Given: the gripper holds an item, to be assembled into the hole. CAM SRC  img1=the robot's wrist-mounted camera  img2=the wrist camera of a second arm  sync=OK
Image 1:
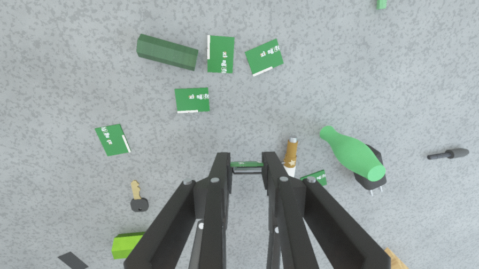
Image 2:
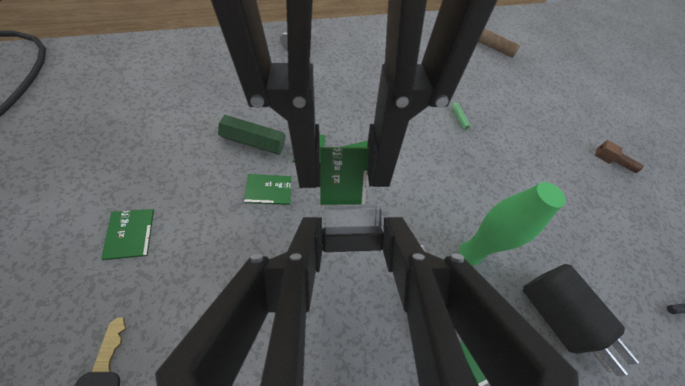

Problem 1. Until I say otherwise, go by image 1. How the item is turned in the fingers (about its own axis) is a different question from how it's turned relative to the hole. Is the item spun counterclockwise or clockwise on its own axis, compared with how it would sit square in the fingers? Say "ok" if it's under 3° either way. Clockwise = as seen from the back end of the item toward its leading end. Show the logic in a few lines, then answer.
Across its leading end, its midline runs from [231, 163] to [258, 162]
Square in the fingers, that would run from [231, 163] to [258, 162]
So it's rolled about 0°
Final answer: ok

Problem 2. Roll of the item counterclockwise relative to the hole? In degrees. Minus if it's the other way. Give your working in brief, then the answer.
Across its leading end, its midline runs from [231, 163] to [258, 162]
Matched to the hole, that would run from [231, 163] to [258, 162]
So it's rolled about 0°
Final answer: 0

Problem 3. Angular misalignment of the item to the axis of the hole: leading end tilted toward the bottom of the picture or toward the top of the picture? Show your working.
Leading end at [245, 162]
30 mm back along its center line: [246, 164]
If it were straight, that would be at [246, 157]
The difference has a component of 7.5 px toward the bottom of the picture
At about 1.36 px/mm, that's 7.5 / 1.36 = 5.5 mm
Its back end leans asin(5.5 / 30) = 11° that way, so its leading end points toward the top of the picture
Final answer: Up

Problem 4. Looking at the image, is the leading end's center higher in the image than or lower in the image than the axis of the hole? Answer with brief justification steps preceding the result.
Leading end at [245, 162], hole at [251, 165]
Gap along the axis ≈ 0.9 mm
Pushed straight in, it lands at [245, 162]
Its miss has a component of 2.8 px toward the top of the picture
Scale that way ≈ 1.15 px/mm
Offset = 2.8 / 1.15 = 2.4 mm
Final answer: Higher
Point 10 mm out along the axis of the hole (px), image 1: [251, 164]
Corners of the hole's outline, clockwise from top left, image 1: [236, 164], [265, 163], [265, 167], [236, 167]
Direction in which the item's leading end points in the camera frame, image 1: [-0.02, 0.08, 1.00]
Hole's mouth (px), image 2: [352, 206]
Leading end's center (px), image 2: [342, 203]
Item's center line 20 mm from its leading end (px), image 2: [343, 170]
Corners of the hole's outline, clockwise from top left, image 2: [329, 206], [375, 205], [376, 207], [329, 208]
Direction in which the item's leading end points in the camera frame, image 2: [-0.03, 0.88, 0.48]
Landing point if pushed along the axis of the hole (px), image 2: [342, 205]

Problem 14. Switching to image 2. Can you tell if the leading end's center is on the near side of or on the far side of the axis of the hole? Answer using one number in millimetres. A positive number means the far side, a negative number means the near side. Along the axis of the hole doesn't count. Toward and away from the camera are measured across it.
2.0

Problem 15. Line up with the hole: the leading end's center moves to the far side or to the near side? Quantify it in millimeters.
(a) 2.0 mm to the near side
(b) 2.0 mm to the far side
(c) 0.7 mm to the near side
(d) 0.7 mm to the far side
a
